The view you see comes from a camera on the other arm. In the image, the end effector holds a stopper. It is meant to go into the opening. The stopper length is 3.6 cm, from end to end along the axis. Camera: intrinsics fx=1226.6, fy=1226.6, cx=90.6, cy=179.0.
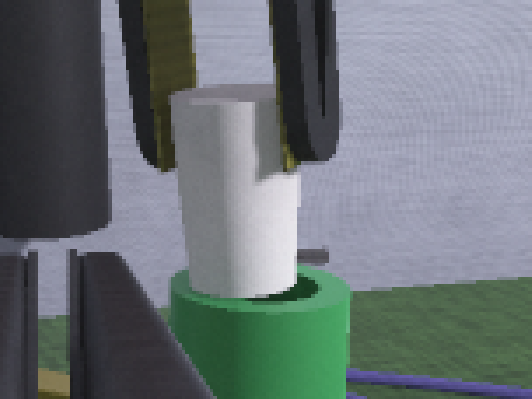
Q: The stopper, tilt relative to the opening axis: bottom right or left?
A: right
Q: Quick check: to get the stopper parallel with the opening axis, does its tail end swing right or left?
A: right
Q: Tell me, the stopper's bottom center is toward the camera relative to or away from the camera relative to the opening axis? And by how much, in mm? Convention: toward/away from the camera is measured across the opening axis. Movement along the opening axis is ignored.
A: Can't tell exactly from this view: probably between 6 mm toward and 4 mm away. I'd look again from closer, or from another side.
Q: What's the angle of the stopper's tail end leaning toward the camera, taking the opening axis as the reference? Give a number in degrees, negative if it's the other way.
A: 1
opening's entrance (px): [259, 284]
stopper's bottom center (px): [242, 281]
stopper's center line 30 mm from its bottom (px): [235, 124]
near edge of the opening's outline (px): [259, 302]
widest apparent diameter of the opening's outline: 120 px
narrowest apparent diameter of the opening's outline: 34 px
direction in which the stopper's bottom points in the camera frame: [0.07, 0.98, 0.21]
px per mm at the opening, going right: 5.3
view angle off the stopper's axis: 73°
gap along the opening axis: 1 mm
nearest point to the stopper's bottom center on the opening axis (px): [259, 280]
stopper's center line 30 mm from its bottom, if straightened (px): [248, 124]
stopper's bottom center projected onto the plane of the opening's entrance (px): [242, 285]
